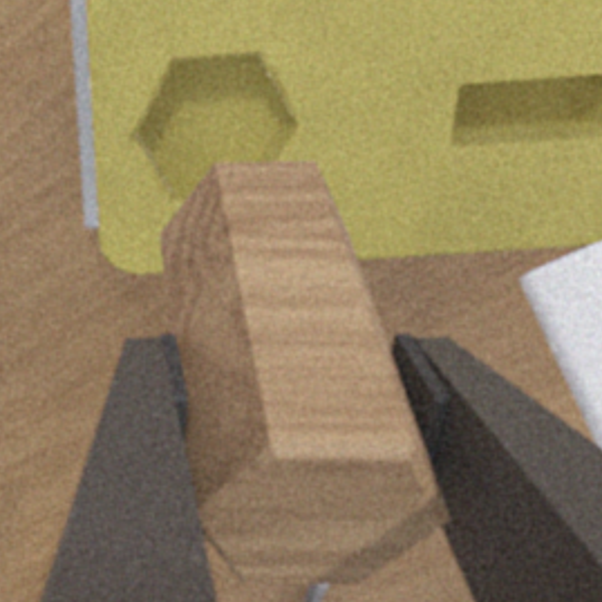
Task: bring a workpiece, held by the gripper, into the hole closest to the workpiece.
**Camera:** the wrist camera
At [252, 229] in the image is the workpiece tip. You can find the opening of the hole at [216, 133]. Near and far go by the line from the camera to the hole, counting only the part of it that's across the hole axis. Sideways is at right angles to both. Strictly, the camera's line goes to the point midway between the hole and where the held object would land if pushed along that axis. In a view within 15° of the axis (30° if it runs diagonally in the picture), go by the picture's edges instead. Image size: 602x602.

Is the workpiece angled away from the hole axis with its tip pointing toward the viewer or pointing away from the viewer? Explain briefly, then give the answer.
Tip at [252, 229]
30 mm back along its center line: [289, 386]
If it were straight, that would be at [299, 337]
The difference has a component of 44.6 px away from the viewer
At about 7.69 px/mm, that's 44.6 / 7.69 = 5.8 mm
Its rear end leans asin(5.8 / 30) = 11° that way, so its tip points toward the viewer
Final answer: Toward

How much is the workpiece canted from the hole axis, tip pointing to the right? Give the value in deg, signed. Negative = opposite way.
6

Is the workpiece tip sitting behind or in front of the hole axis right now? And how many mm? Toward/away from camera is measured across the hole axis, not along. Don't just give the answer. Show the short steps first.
Tip at [252, 229], hole at [216, 133]
Gap along the axis ≈ 46.5 mm
Pushed straight in, it lands at [208, 128]
Its miss has a component of 8.2 px toward the viewer
Scale that way ≈ 5.41 px/mm
Offset = 8.2 / 5.41 = 1.5 mm
Final answer: In front, 1.5 mm

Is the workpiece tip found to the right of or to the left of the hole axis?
Left

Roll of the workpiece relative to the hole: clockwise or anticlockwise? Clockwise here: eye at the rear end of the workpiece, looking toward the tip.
Clockwise

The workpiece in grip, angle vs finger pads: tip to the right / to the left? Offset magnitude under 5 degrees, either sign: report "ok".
ok
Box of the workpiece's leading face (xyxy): [172, 164, 335, 287]
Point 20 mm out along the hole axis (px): [233, 170]
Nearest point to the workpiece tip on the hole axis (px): [262, 235]
